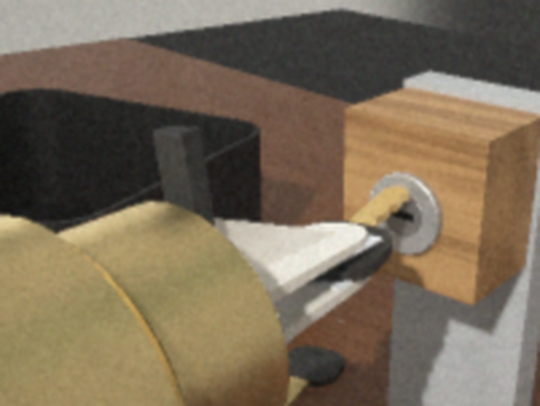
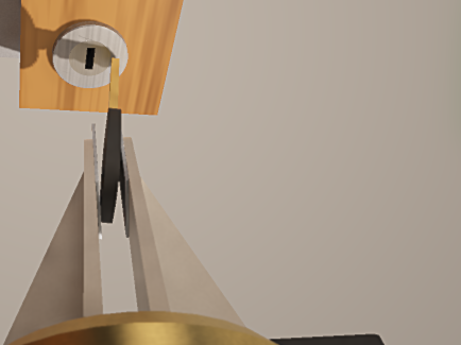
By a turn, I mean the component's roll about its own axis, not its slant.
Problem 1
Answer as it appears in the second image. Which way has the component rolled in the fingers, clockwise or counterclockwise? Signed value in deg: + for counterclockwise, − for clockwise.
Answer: -5

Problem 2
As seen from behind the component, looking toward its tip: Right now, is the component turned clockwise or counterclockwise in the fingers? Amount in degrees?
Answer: clockwise, 5°

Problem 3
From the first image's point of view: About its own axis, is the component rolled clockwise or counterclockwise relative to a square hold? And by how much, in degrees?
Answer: clockwise, 5°
